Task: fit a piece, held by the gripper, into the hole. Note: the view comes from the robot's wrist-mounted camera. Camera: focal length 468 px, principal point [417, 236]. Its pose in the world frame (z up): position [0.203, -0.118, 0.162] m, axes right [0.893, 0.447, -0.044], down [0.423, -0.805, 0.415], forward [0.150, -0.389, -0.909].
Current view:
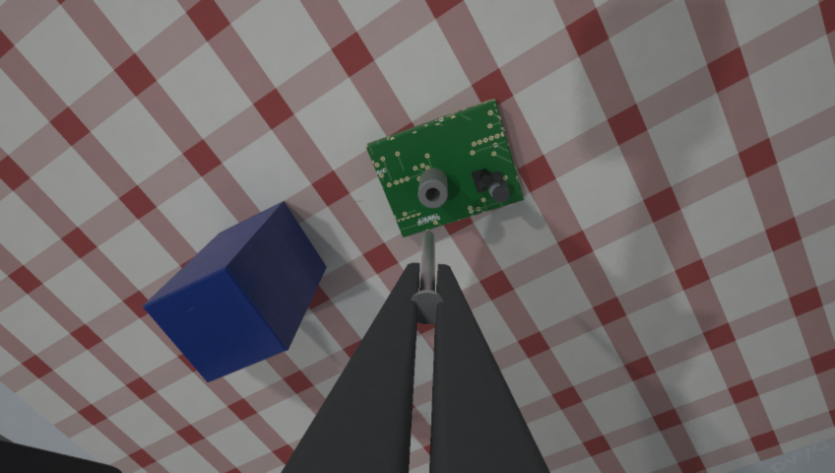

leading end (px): [429, 230]
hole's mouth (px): [432, 194]
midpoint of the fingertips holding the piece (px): [428, 272]
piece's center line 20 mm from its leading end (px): [428, 265]
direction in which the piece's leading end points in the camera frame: [0.03, -0.40, 0.91]
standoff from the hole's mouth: 28.5 mm
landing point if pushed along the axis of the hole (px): [431, 194]
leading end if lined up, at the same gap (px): [431, 230]
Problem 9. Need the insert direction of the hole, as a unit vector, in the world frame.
[0.00, 0.00, -1.00]
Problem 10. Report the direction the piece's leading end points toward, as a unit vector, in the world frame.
[0.00, -0.01, -1.00]
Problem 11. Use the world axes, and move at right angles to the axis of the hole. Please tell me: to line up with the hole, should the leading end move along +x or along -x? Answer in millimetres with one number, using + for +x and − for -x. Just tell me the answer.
0.5
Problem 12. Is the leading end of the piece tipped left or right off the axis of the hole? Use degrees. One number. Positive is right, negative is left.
-1
